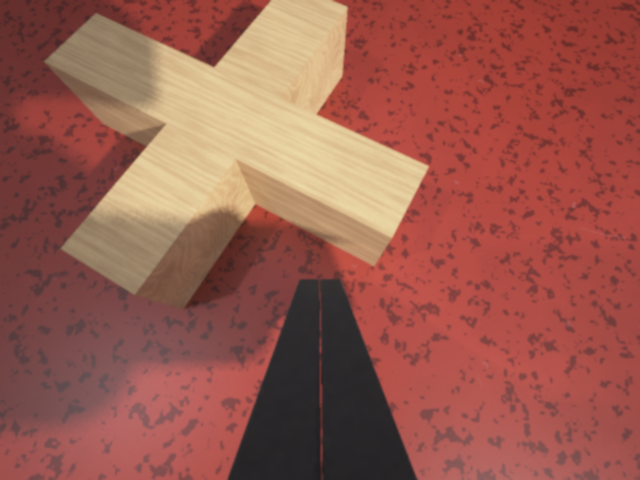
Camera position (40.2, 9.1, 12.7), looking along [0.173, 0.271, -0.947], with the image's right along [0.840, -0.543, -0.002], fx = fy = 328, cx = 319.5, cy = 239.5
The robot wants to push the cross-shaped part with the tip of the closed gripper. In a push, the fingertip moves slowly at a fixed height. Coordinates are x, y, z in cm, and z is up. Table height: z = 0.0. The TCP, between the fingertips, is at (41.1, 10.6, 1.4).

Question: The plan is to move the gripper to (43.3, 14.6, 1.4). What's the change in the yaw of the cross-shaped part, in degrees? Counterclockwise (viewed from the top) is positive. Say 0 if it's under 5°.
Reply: 16
